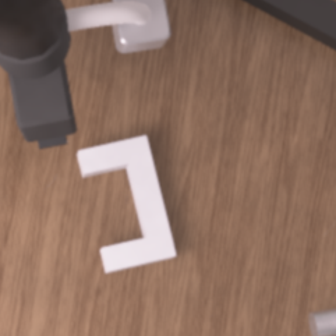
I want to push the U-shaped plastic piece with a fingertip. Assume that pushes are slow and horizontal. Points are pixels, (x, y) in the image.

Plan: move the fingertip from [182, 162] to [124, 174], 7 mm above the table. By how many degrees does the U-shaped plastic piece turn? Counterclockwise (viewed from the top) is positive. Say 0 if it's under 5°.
24

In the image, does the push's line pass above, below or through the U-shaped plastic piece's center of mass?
Above it

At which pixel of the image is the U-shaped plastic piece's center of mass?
[133, 202]

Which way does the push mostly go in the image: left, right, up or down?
left
